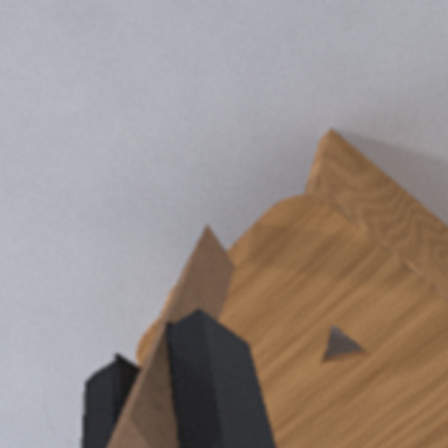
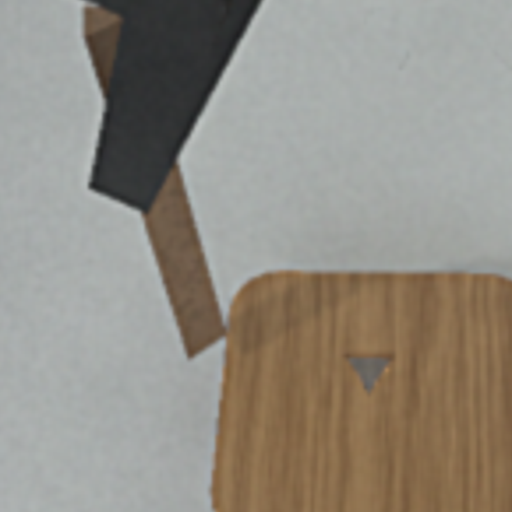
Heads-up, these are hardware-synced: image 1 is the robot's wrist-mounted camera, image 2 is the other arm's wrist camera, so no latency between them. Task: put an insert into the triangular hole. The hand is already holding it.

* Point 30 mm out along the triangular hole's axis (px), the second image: (361, 283)
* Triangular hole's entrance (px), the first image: (341, 348)
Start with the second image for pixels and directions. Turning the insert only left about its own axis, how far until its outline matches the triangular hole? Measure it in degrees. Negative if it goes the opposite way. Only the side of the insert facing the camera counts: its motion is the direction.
-17
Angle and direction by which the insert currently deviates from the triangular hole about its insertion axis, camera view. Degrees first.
17° clockwise
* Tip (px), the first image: (208, 252)
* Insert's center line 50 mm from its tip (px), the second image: (132, 122)
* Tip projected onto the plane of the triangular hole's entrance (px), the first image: (215, 235)
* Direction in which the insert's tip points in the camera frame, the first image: [0.14, -0.42, 0.90]
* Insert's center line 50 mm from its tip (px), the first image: (159, 383)
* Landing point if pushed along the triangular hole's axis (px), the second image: (204, 353)
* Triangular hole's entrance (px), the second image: (369, 366)
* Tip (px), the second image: (200, 340)
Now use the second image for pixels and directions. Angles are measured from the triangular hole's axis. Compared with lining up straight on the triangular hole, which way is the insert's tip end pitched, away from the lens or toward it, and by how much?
Toward the lens, 14°
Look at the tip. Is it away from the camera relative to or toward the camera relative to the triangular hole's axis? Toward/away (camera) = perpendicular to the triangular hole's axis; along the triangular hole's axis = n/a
Away
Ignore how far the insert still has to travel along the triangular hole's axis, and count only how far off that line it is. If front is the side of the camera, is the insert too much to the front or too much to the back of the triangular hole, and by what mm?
Too much to the back, 9.5 mm.
